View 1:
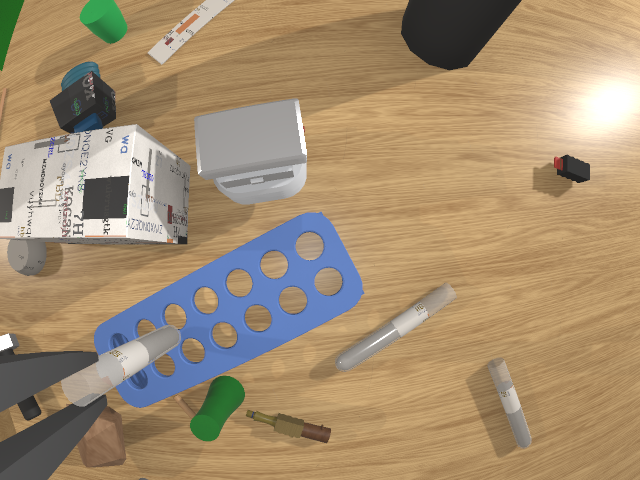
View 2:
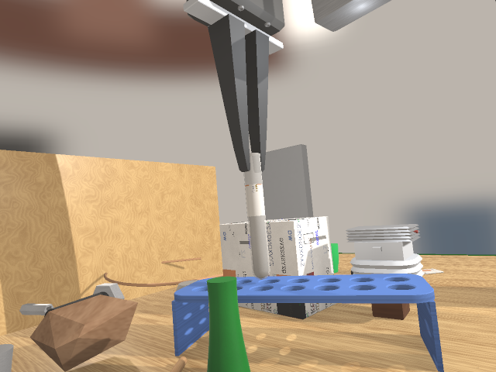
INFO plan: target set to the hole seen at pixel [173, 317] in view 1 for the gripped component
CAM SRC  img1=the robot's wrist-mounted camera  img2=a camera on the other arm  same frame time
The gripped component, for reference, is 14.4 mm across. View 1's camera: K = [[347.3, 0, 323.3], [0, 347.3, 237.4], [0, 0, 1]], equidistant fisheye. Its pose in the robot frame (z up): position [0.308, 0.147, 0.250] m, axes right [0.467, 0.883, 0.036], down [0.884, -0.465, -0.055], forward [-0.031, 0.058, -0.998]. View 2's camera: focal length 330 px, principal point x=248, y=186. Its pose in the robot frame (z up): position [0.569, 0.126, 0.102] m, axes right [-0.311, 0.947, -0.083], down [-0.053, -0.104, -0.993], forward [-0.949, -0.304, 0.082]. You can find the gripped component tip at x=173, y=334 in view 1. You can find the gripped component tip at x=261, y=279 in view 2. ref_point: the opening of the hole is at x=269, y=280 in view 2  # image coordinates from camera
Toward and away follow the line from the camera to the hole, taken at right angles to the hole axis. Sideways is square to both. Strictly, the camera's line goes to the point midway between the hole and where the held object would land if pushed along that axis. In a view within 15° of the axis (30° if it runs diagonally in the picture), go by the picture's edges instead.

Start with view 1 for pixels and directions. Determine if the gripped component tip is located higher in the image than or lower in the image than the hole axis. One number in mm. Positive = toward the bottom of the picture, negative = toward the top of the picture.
9
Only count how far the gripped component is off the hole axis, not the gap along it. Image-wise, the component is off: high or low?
Low
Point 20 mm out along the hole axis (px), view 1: x=160, y=323
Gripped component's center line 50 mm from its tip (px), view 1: x=136, y=354
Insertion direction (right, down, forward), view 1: [-0.04, 0.05, 1.00]
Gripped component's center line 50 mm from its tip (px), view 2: x=256, y=216
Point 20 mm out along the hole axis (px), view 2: x=267, y=256
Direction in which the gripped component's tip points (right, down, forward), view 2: [0.08, 0.99, -0.08]
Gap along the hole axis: 3 mm
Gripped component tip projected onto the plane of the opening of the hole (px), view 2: x=262, y=283
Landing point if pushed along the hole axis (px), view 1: x=175, y=333
